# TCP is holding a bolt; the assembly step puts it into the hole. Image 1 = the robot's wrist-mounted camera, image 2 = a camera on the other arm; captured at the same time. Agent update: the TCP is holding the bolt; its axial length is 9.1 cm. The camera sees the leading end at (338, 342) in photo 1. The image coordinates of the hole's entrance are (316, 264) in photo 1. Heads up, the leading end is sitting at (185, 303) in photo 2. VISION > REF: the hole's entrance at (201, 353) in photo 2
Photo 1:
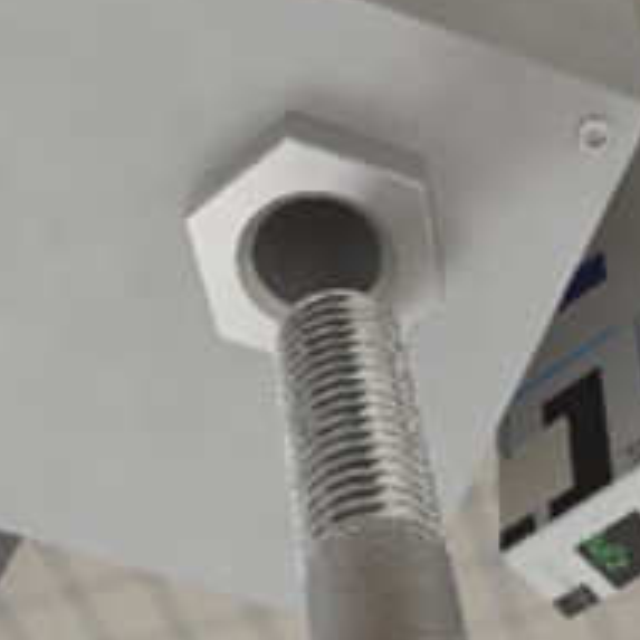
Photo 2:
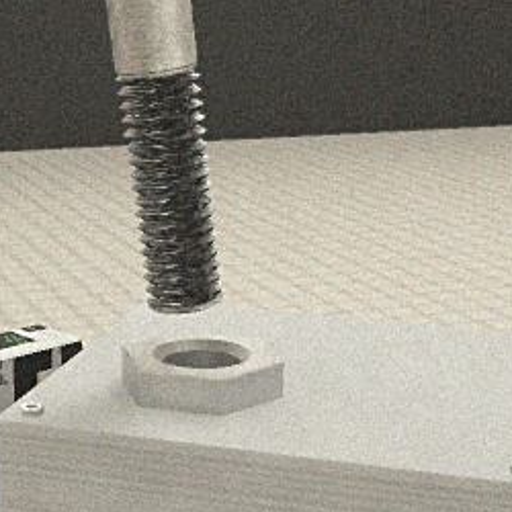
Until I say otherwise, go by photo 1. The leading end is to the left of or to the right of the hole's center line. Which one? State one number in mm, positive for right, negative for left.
3.6
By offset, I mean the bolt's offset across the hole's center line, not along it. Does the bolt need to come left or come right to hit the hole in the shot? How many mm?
Left, 3.6 mm
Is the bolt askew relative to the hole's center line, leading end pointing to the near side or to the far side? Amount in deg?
far side, 2 degrees
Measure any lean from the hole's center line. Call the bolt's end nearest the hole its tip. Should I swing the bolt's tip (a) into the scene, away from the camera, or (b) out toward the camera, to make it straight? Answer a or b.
b
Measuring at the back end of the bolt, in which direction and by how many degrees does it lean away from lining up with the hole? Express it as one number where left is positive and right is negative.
-8°
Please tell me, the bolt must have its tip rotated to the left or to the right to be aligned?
To the right.
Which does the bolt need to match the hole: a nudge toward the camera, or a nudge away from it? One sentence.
It needs a nudge toward the camera.
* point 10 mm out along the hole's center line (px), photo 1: (312, 307)
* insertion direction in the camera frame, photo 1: [0.00, -0.66, 0.75]
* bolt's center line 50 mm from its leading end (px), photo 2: (153, 46)
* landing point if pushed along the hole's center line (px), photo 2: (185, 345)
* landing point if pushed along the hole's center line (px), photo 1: (341, 303)
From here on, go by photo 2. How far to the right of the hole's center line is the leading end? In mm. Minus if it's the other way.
-3.3
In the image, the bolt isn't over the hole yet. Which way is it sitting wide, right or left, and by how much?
Left, 3.3 mm
